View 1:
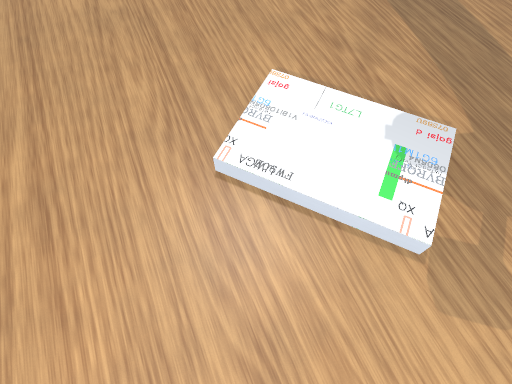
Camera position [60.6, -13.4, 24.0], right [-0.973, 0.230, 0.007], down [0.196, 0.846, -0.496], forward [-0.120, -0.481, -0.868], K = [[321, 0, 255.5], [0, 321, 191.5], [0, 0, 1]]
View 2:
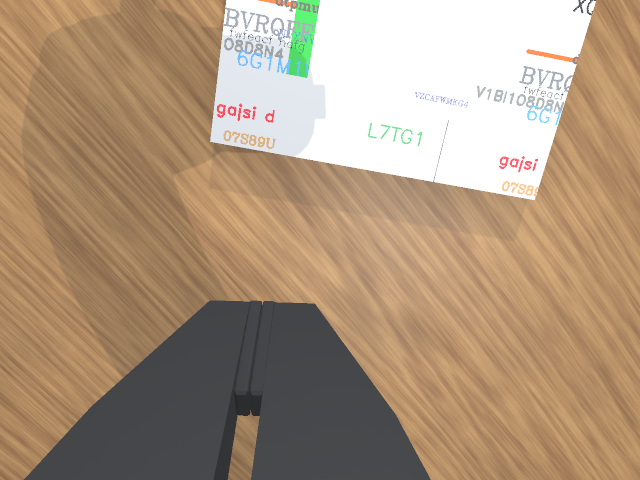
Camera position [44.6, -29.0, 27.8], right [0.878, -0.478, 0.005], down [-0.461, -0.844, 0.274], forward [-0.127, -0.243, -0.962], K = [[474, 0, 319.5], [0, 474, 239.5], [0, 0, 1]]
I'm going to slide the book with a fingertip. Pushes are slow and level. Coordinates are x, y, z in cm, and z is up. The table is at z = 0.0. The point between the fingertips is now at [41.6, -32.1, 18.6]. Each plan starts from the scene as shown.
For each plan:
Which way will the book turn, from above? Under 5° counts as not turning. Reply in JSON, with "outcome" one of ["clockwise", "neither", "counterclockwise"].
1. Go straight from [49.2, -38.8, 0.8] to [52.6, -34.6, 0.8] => {"outcome": "counterclockwise"}
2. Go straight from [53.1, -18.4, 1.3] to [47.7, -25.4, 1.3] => {"outcome": "counterclockwise"}
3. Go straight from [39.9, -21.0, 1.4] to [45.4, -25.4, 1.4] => {"outcome": "neither"}
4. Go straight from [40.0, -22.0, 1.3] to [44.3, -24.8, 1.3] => {"outcome": "neither"}
